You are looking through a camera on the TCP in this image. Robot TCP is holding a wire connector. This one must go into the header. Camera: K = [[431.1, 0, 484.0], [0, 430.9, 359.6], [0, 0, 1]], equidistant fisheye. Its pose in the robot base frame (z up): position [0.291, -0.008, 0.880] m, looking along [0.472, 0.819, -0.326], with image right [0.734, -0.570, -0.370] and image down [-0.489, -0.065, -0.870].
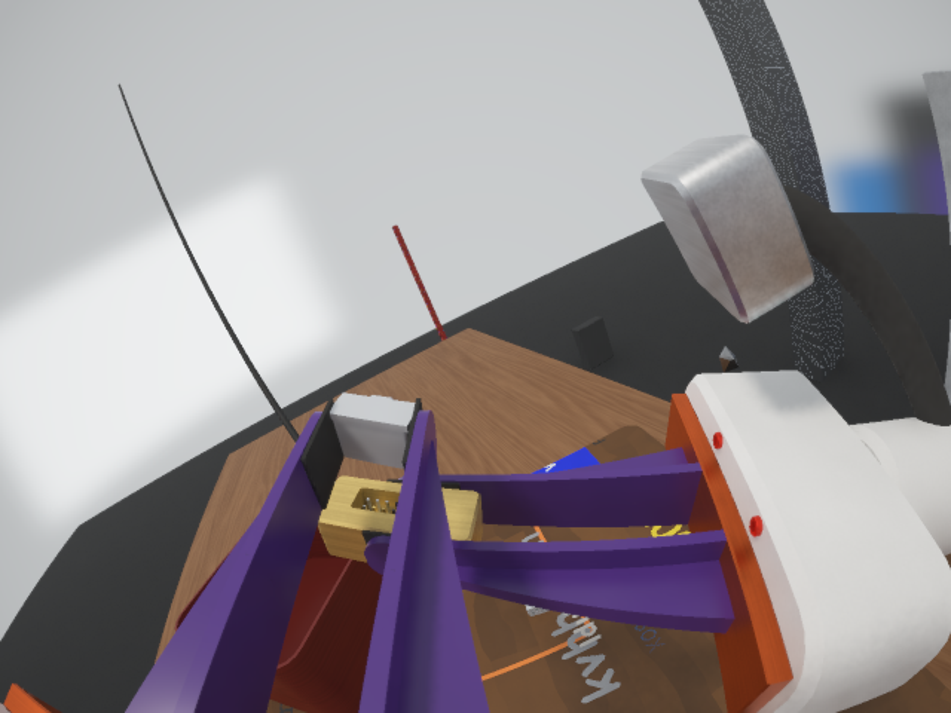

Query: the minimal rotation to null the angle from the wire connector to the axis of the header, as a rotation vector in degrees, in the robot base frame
[-3, 3, 2]
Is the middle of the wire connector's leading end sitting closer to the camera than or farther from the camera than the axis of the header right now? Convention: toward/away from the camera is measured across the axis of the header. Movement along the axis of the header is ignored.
farther
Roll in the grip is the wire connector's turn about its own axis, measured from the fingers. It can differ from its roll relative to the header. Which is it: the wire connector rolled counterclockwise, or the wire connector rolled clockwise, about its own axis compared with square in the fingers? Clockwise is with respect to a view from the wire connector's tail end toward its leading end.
clockwise
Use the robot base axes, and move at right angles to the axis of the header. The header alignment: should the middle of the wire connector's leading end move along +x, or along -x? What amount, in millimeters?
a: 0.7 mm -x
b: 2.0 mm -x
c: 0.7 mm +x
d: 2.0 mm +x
b
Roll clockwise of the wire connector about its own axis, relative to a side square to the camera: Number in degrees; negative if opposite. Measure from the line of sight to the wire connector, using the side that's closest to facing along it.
34
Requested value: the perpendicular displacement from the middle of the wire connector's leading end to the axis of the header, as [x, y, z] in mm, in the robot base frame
[-2.0, -1.8, -0.1]
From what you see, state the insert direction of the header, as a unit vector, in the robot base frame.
[-0.21, 0.28, -0.93]
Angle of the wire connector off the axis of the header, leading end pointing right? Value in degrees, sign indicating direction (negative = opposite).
2
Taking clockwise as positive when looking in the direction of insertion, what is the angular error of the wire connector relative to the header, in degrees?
6°
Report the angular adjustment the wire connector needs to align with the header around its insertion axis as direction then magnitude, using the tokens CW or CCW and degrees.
CCW 6
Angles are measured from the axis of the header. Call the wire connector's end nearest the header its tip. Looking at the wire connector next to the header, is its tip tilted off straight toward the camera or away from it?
Its tip is tilted off away from the camera.
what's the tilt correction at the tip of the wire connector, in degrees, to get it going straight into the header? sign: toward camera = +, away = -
+5°
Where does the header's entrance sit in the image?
(389, 502)
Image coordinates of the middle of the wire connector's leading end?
(383, 453)
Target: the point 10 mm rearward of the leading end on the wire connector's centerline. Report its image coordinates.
(376, 425)
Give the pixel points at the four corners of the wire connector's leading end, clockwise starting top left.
(356, 437), (424, 449), (413, 471), (343, 457)
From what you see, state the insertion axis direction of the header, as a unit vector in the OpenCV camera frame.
[0.03, 0.90, 0.44]
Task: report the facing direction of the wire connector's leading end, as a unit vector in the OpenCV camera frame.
[0.04, 0.86, 0.51]
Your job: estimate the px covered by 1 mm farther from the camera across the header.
2.4
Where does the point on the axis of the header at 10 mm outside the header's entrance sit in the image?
(383, 476)
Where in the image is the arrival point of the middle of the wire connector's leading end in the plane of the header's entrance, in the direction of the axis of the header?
(392, 495)
